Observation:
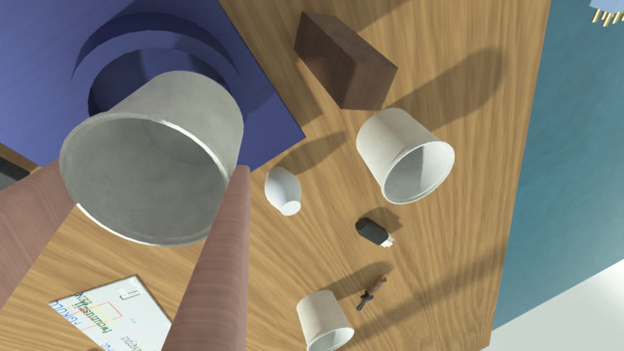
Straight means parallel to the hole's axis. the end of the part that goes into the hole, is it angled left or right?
right
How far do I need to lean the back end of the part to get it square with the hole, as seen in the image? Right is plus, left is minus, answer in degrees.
21°
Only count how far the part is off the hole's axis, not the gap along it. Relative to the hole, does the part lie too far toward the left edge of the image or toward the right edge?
It lies too far toward the right edge.
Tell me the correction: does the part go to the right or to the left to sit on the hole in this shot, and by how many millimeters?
To the left, 8.8 millimeters
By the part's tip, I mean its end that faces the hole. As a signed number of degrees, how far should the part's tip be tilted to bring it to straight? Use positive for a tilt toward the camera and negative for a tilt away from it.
+6°
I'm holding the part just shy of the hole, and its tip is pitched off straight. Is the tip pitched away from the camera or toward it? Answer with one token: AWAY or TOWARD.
AWAY
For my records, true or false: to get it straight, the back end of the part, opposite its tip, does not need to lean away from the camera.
False
